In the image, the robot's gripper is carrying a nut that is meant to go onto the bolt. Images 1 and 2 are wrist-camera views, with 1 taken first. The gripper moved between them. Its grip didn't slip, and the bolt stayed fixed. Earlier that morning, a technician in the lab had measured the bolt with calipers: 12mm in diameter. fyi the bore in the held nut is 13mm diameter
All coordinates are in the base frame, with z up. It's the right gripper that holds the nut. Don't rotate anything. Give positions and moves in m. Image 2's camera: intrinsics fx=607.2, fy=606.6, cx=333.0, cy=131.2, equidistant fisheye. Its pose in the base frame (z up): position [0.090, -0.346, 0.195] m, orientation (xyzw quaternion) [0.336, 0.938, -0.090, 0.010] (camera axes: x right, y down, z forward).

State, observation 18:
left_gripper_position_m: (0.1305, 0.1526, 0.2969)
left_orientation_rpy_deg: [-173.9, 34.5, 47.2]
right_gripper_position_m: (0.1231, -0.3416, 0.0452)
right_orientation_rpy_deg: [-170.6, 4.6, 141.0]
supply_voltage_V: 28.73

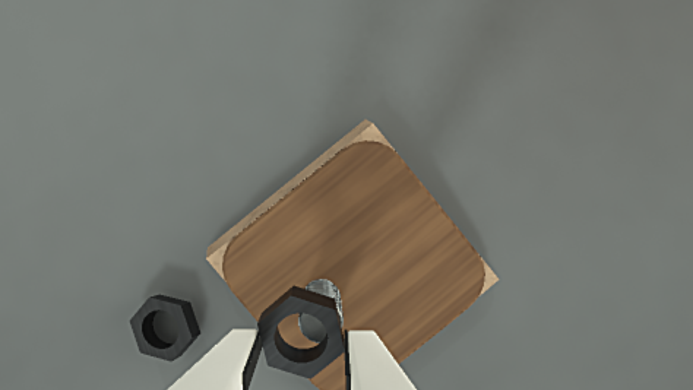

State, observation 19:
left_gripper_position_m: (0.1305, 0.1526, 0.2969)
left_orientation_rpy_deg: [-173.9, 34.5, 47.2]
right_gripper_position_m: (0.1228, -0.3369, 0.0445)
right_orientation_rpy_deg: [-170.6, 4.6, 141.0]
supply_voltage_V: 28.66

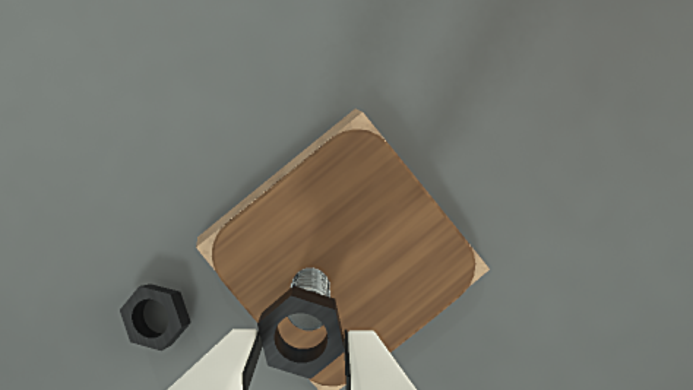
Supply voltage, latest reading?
28.66 V

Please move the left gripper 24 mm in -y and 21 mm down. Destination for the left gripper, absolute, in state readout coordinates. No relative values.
(0.1305, 0.1286, 0.2759)
